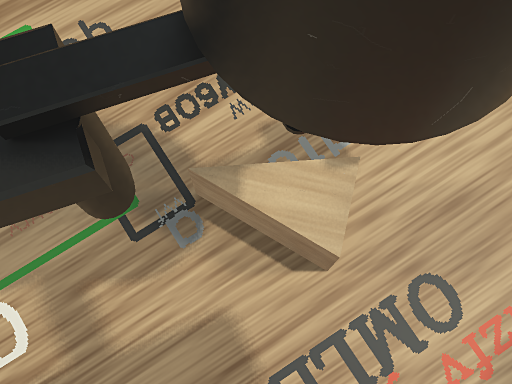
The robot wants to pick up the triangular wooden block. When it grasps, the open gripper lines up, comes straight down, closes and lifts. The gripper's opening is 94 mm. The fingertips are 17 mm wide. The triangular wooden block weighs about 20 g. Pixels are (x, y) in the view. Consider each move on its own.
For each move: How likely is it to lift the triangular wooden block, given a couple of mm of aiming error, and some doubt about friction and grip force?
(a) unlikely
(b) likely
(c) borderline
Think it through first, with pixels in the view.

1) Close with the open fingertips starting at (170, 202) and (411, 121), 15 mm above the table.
Way in: clear.
The fingers overlap it by 18 mm from their tips.
Width at the pads: 24 mm
Once gripped, the pads press on it about 20° from head-on.
Weight: about 20 g
Center of mass: (292, 205), 18 mm horizontally from the middle of where it's gripped
The pads can hold that.
Answer: b

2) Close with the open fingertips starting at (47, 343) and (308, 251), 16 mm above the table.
Way in: a finger hits the triangular wooden block at (339, 257).
Answer: a

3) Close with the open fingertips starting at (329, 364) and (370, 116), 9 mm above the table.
Way in: clear.
The fingers overlap it by 24 mm from their tips.
They meet a corner or a slope.
That's too steep for friction to hold.
Answer: a

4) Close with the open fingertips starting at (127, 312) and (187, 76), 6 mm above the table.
Way in: clear.
Between the pads: nothing. They close 5 mm to the side of it.
Answer: a

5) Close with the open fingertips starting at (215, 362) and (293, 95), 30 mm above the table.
Way in: clear.
The fingers overlap it by 3 mm from their tips.
They meet a corner or a slope.
That's too steep for friction to hold.
Answer: a

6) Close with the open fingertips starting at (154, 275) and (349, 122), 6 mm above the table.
Way in: clear.
The fingers overlap it by 27 mm from their tips.
Width at the pads: 19 mm
Once gripped, the pads press on it about 20° from head-on.
Weight: about 20 g
Center of mass: (292, 205), 14 mm horizontally from the middle of where it's gripped
The pads can hold that.
Answer: b
